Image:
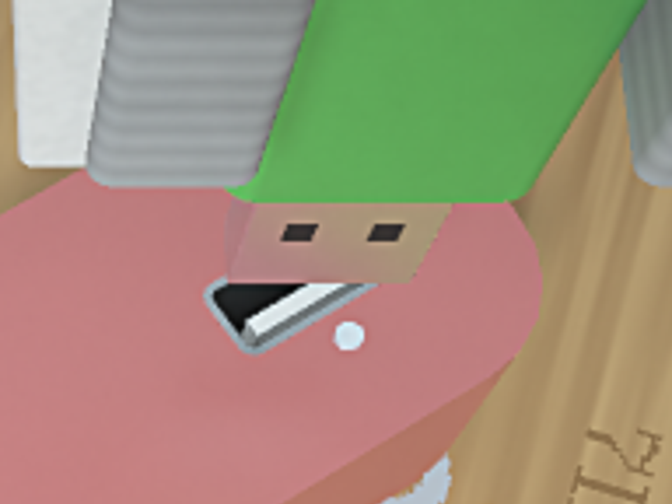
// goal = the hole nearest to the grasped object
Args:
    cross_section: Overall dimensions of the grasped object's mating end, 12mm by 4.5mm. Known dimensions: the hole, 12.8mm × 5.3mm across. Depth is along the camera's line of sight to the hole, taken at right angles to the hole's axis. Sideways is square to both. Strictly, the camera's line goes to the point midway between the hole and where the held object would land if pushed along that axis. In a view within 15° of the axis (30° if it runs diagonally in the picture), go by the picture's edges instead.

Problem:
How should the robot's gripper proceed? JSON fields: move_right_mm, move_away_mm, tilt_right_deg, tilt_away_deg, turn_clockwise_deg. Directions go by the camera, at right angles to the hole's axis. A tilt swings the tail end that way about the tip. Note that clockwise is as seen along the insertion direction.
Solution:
{"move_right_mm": -0.2, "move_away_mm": 4.1, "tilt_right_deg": 0, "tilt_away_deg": 0, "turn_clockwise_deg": -32}
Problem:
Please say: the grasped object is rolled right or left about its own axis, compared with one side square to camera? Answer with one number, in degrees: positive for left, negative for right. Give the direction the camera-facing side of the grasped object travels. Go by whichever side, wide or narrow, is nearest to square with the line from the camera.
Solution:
-24
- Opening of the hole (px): [302, 279]
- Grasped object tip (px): [316, 255]
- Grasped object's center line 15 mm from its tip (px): [385, 96]
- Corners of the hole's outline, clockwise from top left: [207, 294], [353, 209], [397, 264], [250, 351]
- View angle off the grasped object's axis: 36°
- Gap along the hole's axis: 9 mm
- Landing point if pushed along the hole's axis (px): [284, 328]
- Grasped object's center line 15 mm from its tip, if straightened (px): [385, 96]
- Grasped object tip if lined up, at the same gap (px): [335, 202]
